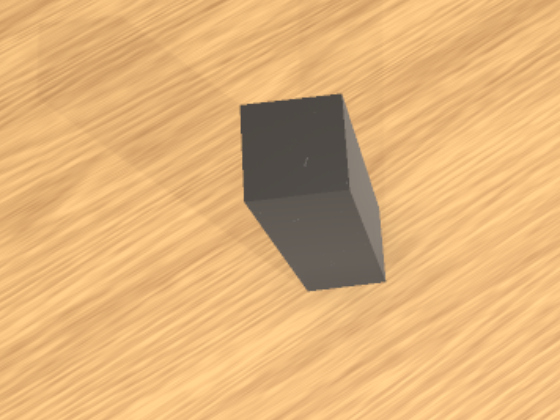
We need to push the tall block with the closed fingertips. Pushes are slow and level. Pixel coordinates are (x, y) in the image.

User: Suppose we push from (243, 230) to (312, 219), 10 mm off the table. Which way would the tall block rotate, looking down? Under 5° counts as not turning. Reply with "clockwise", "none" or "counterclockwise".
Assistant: clockwise
